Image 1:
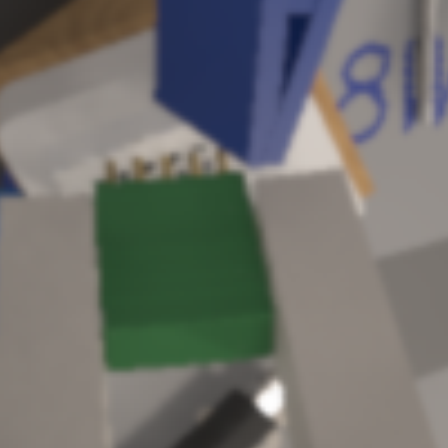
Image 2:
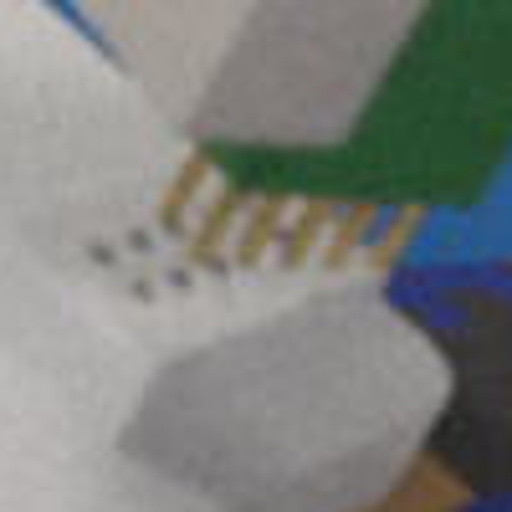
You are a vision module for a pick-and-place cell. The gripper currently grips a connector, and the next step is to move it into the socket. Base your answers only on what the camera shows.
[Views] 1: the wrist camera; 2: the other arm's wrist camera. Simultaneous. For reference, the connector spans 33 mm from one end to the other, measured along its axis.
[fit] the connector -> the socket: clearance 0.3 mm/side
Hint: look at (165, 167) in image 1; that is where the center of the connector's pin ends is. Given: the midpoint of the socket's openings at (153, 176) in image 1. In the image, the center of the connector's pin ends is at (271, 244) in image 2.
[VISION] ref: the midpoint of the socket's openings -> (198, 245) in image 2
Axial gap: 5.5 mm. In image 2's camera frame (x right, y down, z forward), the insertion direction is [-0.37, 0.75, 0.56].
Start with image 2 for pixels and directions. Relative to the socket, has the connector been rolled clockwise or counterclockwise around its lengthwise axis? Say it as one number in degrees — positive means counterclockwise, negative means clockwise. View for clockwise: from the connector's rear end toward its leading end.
-18.7
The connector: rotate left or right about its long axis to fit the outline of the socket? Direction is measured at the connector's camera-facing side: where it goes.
Right
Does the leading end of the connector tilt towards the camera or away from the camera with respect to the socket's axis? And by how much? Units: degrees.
4.4° towards
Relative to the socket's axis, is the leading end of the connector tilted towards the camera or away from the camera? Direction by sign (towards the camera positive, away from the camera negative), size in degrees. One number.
4.4
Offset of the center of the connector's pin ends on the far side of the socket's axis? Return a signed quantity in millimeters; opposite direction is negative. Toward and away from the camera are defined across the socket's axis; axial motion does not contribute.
-4.8
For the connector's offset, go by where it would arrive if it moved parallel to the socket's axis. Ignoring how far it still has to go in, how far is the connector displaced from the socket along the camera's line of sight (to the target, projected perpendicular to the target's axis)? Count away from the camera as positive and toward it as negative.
-4.8 mm
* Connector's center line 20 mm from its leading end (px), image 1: (179, 270)
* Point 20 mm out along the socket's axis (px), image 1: (178, 271)
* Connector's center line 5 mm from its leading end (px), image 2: (311, 177)
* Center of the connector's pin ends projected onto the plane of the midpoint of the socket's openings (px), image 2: (233, 313)
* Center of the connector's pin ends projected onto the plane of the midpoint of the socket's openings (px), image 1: (158, 142)
